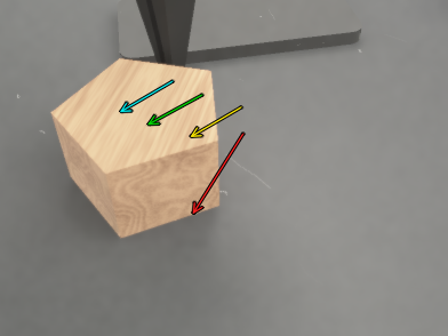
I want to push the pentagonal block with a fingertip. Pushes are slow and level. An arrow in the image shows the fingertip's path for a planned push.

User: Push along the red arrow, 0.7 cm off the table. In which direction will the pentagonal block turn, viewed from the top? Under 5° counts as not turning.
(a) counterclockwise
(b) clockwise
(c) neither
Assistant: b

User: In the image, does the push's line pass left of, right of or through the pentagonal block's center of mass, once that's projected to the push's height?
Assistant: Right of it

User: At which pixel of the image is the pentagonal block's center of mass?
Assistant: (146, 141)

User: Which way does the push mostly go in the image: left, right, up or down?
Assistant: down

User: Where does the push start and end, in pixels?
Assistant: From (243, 133) to (193, 212)
